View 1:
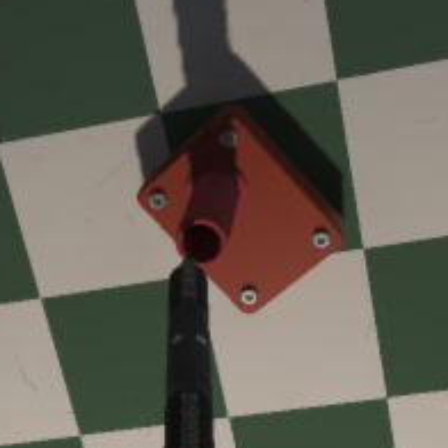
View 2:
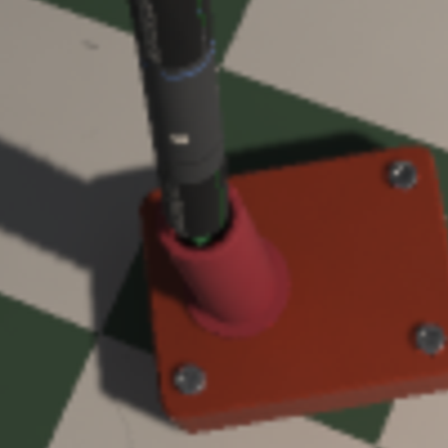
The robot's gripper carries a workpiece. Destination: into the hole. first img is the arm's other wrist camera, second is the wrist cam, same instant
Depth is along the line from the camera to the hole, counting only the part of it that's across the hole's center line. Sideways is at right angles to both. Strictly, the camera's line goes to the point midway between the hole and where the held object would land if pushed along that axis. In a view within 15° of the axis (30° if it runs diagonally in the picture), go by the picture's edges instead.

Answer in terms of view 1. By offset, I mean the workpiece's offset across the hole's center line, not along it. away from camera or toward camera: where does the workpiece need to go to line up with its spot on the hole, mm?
toward camera, 3.8 mm

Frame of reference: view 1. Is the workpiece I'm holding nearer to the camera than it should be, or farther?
It's farther than it should be.

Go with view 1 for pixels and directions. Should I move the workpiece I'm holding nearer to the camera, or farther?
I should move it nearer.

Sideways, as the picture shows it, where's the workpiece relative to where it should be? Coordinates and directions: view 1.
Too far left

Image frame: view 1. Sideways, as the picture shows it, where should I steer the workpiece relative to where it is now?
Further right

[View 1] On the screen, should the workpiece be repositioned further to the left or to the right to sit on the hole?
It should be repositioned further to the right.

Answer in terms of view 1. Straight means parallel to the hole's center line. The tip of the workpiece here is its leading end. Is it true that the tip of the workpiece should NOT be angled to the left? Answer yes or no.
yes
